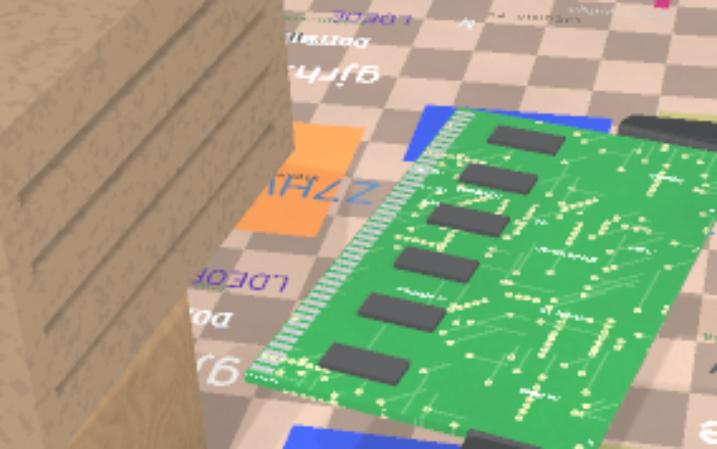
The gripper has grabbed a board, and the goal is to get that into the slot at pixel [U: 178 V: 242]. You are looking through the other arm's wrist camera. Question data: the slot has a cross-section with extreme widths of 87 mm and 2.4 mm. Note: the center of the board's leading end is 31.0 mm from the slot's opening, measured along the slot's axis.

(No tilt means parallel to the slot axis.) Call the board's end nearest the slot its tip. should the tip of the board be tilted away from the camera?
no

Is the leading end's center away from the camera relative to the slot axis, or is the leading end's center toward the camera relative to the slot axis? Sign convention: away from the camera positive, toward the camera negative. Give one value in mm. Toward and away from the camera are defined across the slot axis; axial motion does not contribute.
4.3

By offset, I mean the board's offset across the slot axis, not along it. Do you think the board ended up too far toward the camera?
No

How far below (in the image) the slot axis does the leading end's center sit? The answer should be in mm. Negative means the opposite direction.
-7.5

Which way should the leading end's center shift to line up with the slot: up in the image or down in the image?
down

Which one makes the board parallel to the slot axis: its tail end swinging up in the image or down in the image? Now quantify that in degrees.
up, 2.3 degrees

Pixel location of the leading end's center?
[362, 229]

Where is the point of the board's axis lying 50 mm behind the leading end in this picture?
[651, 290]

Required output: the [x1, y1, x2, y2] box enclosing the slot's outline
[59, 119, 274, 395]

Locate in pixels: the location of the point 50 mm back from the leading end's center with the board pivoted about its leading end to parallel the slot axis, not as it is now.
[657, 279]

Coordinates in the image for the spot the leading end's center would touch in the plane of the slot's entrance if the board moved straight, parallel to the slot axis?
[195, 201]
